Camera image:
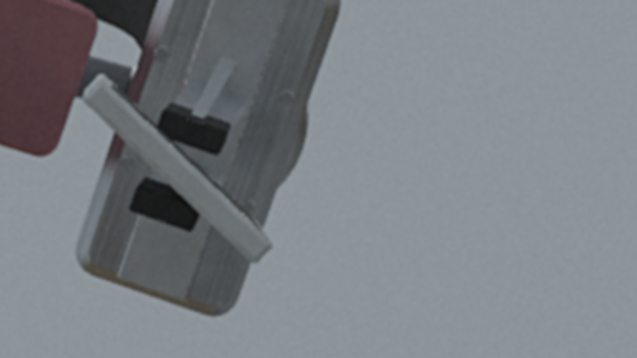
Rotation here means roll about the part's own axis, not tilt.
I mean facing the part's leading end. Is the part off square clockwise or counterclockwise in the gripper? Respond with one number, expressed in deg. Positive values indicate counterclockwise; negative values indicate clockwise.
-25
